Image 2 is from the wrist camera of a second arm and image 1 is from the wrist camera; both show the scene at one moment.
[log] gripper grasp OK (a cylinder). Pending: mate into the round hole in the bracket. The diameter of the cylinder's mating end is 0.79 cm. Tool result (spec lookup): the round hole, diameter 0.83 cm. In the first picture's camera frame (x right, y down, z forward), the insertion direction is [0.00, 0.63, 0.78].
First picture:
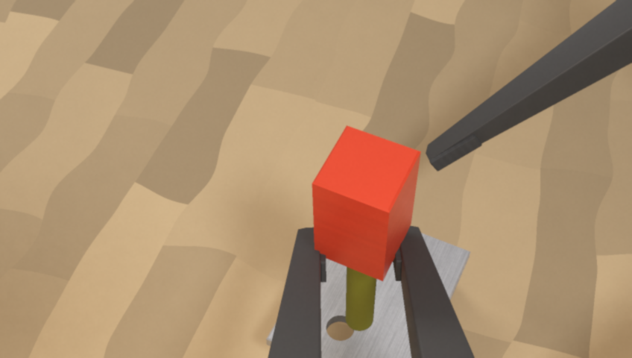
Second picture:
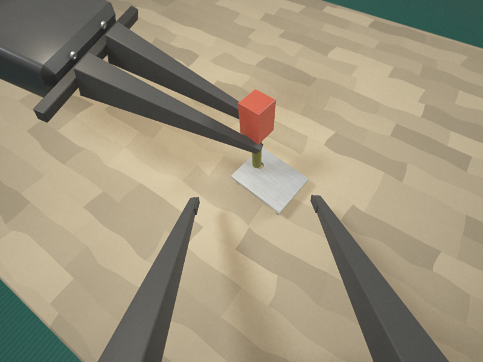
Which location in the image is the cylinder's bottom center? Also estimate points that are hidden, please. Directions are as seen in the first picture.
(359, 319)
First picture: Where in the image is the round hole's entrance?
(340, 327)
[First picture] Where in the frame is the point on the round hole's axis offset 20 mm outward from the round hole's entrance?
(342, 292)
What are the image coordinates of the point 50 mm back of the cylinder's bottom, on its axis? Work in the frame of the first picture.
(364, 220)
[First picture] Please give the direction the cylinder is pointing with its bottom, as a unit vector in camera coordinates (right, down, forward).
[0.02, 0.59, 0.80]
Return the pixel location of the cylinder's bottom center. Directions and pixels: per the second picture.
(256, 164)
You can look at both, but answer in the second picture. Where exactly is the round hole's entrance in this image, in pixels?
(259, 165)
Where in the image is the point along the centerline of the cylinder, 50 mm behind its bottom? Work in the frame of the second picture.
(256, 124)
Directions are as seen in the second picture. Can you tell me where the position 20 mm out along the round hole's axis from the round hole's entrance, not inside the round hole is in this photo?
(260, 152)
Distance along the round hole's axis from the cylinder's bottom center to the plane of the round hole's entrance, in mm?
7.8 mm
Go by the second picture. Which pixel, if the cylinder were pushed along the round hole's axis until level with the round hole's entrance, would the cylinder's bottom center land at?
(256, 169)
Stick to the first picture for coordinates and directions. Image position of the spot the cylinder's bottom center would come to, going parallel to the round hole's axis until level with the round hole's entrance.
(358, 332)
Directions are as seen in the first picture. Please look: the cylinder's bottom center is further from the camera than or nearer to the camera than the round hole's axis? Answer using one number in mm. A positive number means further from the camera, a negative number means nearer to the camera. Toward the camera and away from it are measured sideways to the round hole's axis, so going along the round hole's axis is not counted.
-1.0
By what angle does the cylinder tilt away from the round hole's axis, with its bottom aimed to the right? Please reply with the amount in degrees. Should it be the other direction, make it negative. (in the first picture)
1
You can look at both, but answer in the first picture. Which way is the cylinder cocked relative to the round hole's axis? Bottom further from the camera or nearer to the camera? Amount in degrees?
Further, 3°
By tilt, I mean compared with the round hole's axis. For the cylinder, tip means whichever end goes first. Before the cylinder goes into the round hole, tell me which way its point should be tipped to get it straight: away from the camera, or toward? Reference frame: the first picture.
Toward
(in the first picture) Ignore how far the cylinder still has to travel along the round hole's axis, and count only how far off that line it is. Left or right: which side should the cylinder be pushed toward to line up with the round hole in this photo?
left
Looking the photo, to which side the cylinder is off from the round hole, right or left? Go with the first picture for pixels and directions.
Right
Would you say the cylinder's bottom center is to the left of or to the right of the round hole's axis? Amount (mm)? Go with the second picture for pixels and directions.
Left, 2.3 mm
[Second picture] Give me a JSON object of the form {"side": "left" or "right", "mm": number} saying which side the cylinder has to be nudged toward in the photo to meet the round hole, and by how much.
{"side": "right", "mm": 2.3}
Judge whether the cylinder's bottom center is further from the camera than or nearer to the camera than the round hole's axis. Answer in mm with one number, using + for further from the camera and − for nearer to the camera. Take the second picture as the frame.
-4.8
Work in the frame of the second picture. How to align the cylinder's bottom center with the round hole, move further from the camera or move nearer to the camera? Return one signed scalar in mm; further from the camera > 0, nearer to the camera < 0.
4.8
